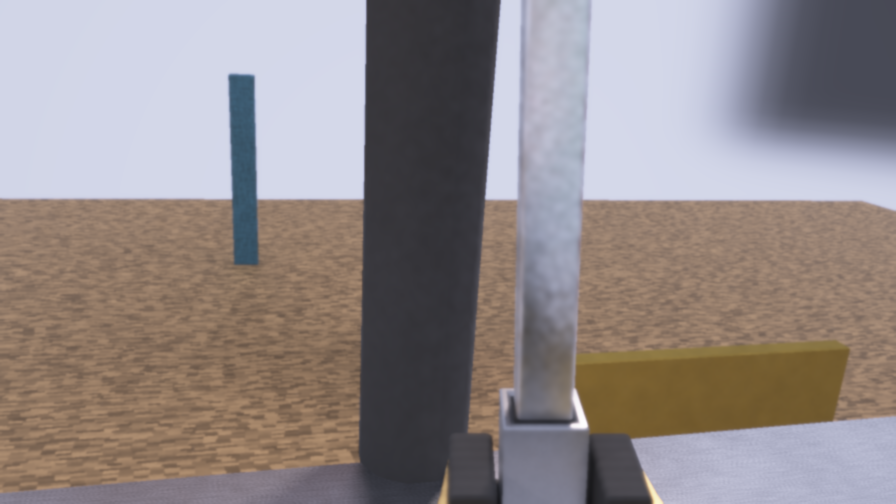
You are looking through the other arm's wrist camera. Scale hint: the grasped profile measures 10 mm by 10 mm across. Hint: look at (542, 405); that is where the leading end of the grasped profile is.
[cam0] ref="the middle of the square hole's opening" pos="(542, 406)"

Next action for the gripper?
It's lined up and straight, so push it straight in.

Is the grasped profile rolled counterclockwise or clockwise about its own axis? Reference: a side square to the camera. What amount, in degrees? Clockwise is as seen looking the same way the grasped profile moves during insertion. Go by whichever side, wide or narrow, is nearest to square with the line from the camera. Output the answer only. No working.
Counterclockwise, 7°
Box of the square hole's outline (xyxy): [510, 392, 576, 422]
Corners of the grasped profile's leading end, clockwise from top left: (513, 393), (565, 393), (573, 419), (517, 419)
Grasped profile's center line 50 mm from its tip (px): (550, 134)
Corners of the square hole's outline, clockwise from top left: (510, 392), (567, 392), (576, 422), (514, 422)
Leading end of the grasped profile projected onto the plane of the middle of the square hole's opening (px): (542, 406)
